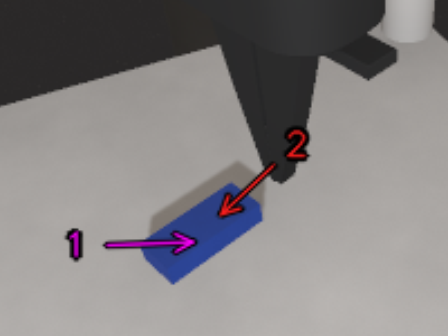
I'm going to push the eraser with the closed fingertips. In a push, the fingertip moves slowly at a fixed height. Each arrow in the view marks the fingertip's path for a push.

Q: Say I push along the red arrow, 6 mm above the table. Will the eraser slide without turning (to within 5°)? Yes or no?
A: Yes
